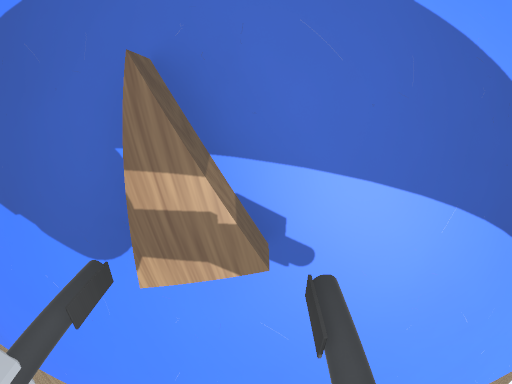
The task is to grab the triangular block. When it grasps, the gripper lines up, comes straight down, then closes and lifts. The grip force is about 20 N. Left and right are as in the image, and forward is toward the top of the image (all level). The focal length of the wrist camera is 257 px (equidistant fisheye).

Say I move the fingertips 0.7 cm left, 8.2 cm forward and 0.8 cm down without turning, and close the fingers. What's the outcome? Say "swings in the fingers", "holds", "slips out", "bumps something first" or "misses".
holds

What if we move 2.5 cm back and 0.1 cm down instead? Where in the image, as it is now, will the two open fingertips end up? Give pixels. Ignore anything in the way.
[124, 308] and [300, 322]

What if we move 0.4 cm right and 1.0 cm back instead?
[123, 289] and [313, 301]
